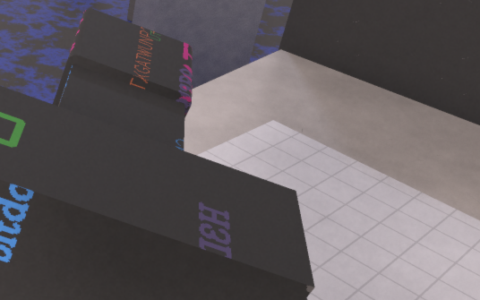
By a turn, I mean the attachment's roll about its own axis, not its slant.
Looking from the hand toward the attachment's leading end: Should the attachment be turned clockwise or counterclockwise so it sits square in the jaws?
counterclockwise
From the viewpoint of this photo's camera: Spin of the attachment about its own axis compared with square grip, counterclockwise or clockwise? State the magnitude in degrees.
17° clockwise
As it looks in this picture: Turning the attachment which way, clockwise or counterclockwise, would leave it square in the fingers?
counterclockwise
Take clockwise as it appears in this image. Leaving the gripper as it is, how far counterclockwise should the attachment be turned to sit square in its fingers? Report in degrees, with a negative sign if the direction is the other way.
+17
